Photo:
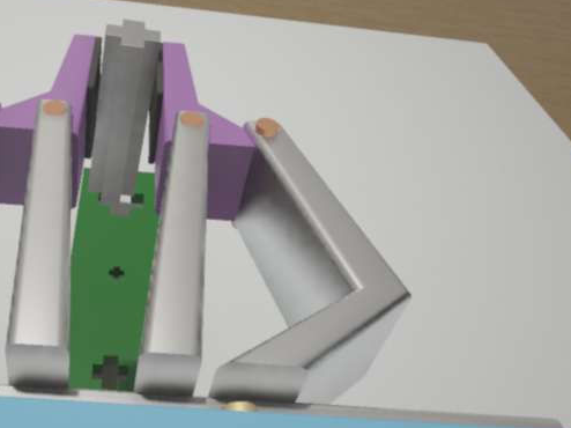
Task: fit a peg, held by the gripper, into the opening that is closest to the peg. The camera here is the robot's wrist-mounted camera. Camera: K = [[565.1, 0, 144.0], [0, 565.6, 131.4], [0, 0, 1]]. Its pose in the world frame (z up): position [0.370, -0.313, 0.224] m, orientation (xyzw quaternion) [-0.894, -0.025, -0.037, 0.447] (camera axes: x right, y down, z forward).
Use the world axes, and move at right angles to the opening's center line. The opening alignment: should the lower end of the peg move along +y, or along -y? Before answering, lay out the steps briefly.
Move right ≈ 4.5 mm, along [1.00, -0.01, 0.00]
Move to the far side ≈ -4.5 mm, along [0.01, 1.00, 0.00]
y: 4.5 × -0.01 + -4.5 × 1.0 = -4.5 mm
Answer: -y

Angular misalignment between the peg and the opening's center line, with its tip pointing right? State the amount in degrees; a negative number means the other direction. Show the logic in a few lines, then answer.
Tip at (111, 188)
30 mm back along its center line: (123, 102)
If it were straight, that would be at (117, 101)
The difference has a component of 6.0 px right
At about 3.92 px/mm, that's 6.0 / 3.92 = 1.5 mm
Its back end leans asin(1.5 / 30) = 3° that way, so its tip points left
Answer: -3

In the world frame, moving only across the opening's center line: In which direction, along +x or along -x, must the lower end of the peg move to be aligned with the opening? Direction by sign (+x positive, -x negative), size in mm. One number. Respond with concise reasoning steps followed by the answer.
Move right ≈ 4.5 mm, along [1.00, -0.01, 0.00]
Move to the far side ≈ -4.5 mm, along [0.01, 1.00, 0.00]
x: 4.5 × 1.0 + -4.5 × 0.01 = 4.5 mm
Answer: +4.5

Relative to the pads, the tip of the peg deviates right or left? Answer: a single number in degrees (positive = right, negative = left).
-3

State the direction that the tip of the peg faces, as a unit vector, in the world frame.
[-0.05, 0.00, -1.00]

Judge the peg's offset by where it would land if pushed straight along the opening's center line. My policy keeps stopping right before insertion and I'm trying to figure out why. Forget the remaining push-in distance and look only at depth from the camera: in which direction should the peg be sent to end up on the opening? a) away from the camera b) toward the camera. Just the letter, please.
b

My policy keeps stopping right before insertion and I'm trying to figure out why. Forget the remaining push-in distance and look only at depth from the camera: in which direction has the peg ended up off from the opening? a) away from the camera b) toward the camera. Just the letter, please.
a

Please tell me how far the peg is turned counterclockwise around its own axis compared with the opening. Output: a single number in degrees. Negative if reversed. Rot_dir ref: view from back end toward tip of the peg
0

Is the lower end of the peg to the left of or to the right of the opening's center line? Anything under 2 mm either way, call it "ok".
left

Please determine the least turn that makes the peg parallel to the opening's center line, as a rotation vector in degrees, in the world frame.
[0, -3, 0]
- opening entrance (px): (110, 372)
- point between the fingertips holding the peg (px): (126, 74)
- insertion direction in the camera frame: [-0.09, 0.80, 0.60]
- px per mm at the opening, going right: 2.7
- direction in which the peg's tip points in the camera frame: [-0.14, 0.79, 0.60]
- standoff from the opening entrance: 89.1 mm
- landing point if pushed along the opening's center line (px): (99, 360)
